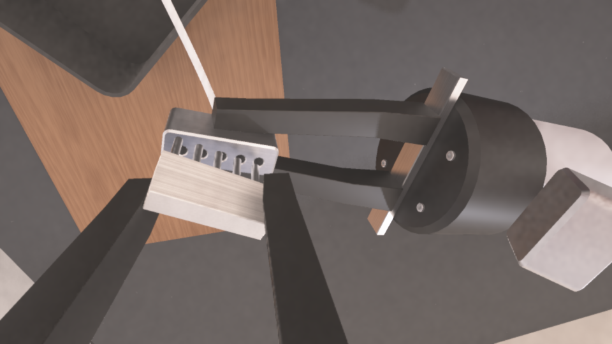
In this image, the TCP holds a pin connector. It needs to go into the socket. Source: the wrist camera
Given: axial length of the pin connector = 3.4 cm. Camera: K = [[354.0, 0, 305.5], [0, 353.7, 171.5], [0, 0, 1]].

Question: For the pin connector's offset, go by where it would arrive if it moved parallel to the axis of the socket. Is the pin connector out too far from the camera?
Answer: No
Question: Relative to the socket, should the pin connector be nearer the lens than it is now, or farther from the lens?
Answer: Farther
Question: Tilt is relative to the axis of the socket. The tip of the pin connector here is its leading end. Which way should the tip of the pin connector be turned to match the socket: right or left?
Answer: Left
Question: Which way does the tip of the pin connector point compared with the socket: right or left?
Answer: Right
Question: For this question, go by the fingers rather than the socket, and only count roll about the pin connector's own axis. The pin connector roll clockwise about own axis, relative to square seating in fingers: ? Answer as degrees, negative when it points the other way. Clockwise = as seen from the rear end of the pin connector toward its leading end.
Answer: 29.4
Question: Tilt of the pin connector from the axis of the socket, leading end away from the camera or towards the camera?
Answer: towards
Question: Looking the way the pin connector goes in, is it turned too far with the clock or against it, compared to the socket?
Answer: With it
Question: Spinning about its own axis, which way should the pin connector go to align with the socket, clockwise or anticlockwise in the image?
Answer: It should go anticlockwise.
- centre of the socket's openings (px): [221, 156]
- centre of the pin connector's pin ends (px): [218, 153]
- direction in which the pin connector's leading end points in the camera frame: [-0.09, -0.67, 0.74]
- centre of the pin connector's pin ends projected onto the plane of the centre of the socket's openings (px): [219, 147]
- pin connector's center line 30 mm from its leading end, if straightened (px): [216, 200]
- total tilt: 9.1°
